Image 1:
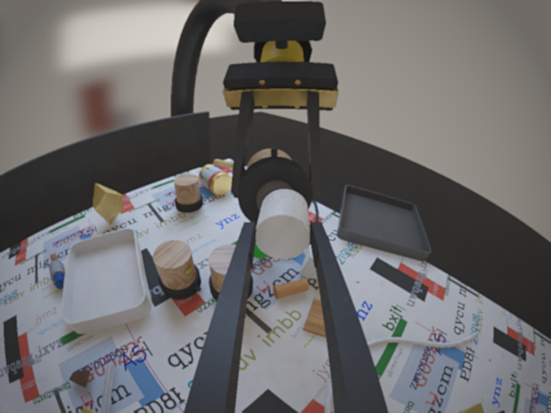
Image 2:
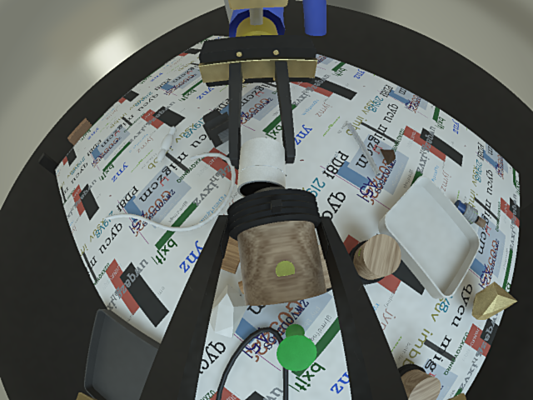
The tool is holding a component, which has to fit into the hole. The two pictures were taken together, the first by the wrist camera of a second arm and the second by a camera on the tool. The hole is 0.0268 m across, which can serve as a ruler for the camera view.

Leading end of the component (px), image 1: (276, 204)
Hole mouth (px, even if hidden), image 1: (284, 210)
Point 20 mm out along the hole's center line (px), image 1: (285, 196)
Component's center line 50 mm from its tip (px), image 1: (271, 176)
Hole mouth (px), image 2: (261, 191)
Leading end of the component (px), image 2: (269, 195)
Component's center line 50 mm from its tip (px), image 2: (283, 280)
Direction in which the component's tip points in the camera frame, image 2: [-0.14, -0.92, 0.37]
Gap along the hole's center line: 3.5 mm
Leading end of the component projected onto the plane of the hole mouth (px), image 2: (270, 189)
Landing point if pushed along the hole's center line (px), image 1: (276, 206)
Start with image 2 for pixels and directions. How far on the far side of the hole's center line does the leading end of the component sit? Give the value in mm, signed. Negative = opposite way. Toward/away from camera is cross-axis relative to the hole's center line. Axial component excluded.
-2.5
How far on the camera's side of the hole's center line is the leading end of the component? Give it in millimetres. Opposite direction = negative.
+2.5
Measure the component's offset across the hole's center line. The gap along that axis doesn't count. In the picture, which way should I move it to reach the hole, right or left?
left
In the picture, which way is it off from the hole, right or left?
right
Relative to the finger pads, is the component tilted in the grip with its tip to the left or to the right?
Left
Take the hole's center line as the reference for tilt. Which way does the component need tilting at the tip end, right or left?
Right
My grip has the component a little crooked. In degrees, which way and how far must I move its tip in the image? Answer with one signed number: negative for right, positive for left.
-9°
